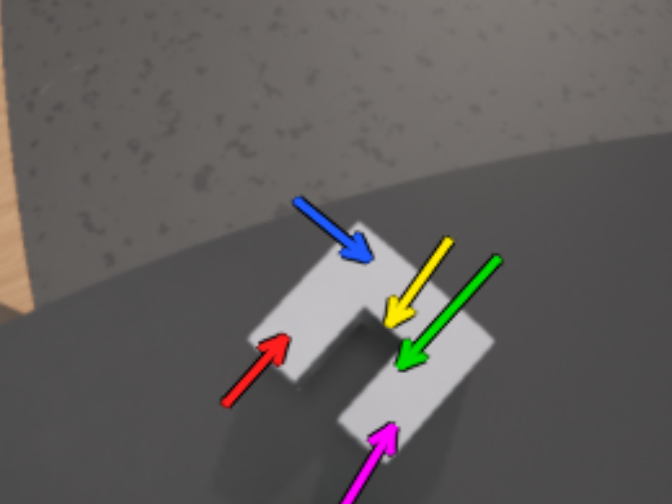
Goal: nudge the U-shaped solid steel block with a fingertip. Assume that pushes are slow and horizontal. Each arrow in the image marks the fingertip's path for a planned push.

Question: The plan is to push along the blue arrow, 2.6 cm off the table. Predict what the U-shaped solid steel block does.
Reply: It slides, and turns clockwise by about 20° (seen from above).
